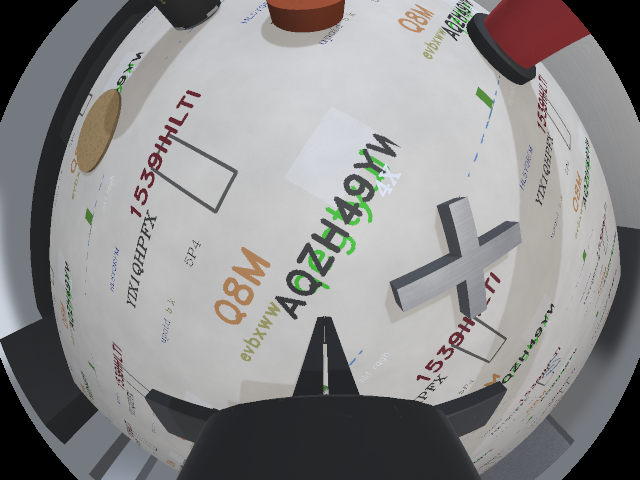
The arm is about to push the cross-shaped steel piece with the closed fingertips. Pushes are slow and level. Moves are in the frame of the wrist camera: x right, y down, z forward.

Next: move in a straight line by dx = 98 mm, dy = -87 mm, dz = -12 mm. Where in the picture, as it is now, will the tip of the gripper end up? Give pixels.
(470, 182)

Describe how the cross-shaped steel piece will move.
It slides, and turns clockwise by about 30° (seen from above).

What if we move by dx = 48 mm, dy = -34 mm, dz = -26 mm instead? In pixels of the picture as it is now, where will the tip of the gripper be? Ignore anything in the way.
(420, 268)

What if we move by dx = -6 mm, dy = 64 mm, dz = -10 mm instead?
(315, 404)
